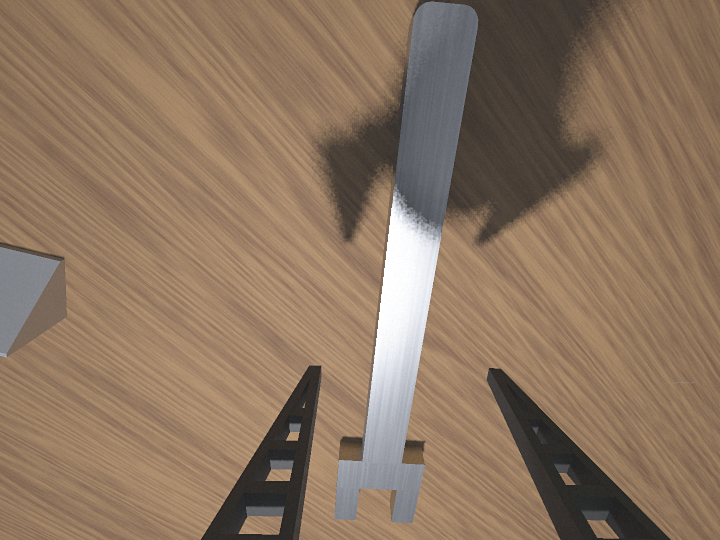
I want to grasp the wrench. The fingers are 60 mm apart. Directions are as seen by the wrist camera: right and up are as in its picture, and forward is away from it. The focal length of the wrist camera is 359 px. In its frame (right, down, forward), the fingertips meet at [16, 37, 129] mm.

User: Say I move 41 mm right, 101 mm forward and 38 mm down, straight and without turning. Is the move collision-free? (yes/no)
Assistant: no

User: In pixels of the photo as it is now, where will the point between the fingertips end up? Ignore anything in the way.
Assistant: [448, 387]

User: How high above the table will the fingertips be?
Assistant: -7 mm
